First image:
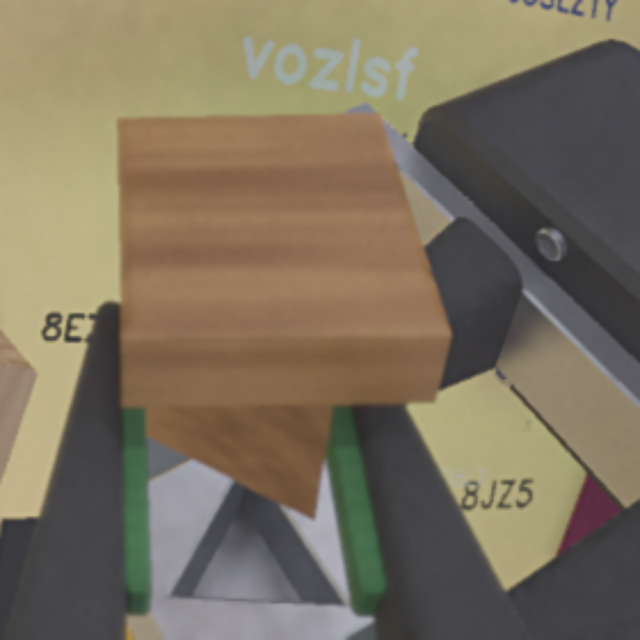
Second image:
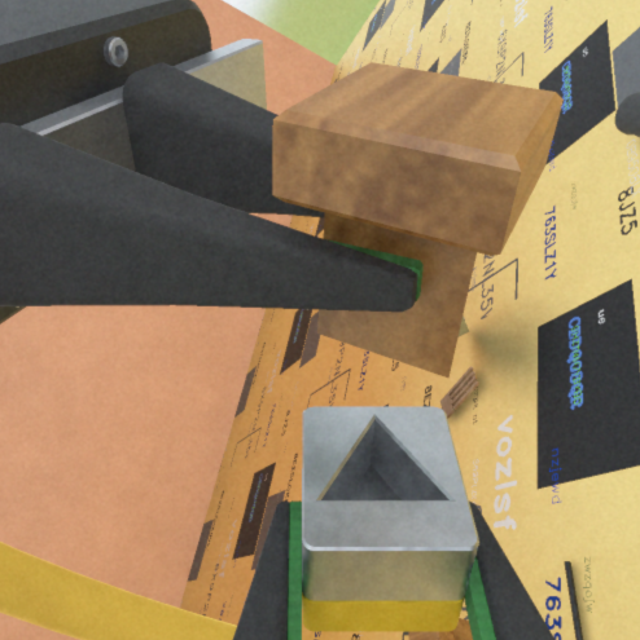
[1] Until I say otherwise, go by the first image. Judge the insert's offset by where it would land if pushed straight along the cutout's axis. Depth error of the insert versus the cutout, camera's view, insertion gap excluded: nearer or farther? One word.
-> nearer
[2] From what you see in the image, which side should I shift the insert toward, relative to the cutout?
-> The right
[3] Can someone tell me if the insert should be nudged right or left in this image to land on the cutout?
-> It should be nudged right.
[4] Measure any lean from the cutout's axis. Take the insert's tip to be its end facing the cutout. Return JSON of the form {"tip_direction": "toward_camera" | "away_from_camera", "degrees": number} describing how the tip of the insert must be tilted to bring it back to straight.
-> {"tip_direction": "away_from_camera", "degrees": 2}
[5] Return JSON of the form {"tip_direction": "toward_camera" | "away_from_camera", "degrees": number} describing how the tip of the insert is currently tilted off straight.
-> {"tip_direction": "toward_camera", "degrees": 2}
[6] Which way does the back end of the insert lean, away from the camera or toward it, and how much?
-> Away from the camera, 2 degrees.
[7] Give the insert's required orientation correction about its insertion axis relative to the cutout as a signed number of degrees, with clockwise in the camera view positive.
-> -27°
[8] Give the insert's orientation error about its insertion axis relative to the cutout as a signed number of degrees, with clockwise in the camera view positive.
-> 27°
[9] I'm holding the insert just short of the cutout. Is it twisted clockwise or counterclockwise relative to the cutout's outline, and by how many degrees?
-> Clockwise, 27 degrees.
